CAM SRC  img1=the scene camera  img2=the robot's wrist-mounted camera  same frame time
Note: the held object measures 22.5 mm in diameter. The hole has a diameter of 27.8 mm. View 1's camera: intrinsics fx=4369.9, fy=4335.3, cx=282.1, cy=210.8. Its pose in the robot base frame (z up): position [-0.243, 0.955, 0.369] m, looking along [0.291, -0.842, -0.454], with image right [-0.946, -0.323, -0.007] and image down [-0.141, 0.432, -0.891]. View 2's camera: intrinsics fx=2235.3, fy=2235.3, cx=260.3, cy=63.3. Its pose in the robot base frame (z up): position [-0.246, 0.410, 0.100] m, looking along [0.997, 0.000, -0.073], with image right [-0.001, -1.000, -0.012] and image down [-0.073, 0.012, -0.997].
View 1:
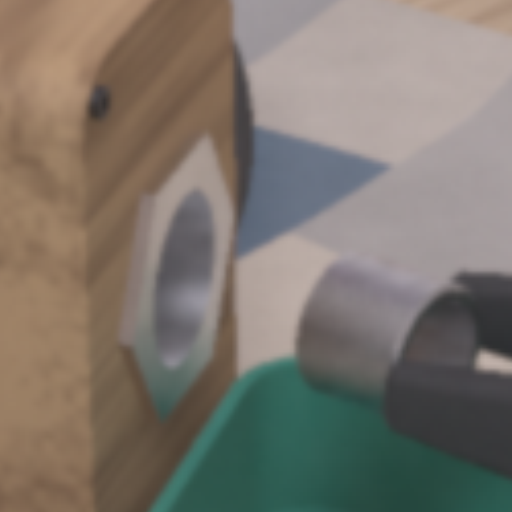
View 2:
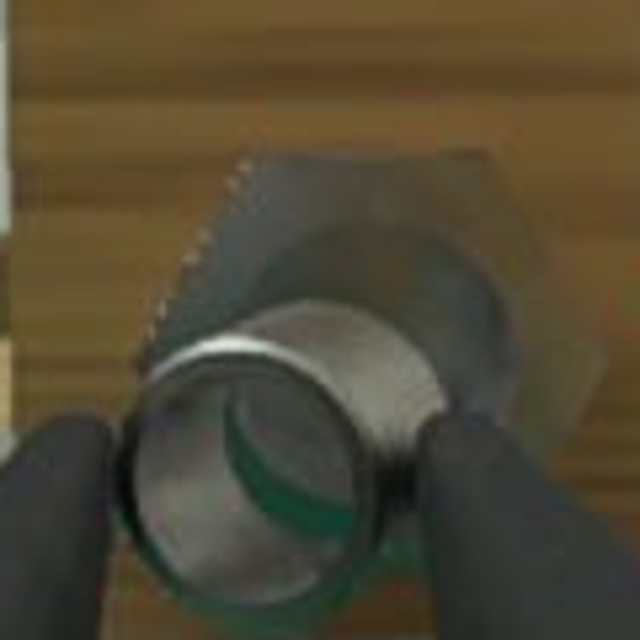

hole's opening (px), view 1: [184, 278]
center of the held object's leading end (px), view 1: [342, 322]
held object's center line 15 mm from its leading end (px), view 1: [421, 350]
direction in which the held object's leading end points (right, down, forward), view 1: [-0.77, -0.27, 0.57]
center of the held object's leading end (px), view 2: [321, 435]
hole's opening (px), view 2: [371, 364]
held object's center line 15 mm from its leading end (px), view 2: [258, 477]
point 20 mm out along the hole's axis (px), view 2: [383, 411]
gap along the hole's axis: 27 mm
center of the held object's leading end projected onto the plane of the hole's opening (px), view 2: [313, 367]
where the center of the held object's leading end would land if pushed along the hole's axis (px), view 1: [172, 295]
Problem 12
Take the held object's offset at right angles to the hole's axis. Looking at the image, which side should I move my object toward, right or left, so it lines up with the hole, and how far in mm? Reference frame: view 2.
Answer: Right, 6 mm
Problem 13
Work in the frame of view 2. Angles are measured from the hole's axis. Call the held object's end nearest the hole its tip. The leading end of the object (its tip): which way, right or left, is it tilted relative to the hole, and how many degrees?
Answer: Right, 21°
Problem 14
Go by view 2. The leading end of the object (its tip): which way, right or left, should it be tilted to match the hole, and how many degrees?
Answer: Left, 21°
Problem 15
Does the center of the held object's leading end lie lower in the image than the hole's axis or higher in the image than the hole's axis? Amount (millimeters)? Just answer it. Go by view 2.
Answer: 0 mm
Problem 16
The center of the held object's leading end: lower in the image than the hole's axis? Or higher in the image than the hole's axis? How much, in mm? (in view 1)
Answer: lower, 3 mm
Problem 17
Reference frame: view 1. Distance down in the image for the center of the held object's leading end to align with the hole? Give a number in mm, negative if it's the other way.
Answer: -3
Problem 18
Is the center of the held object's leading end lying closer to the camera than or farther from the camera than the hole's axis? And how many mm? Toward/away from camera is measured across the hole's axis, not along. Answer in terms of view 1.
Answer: closer, 5 mm
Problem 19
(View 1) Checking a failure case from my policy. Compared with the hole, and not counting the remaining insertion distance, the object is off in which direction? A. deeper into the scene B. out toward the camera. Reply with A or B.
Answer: B
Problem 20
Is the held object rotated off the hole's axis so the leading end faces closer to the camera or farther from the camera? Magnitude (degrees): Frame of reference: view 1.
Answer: farther, 19°
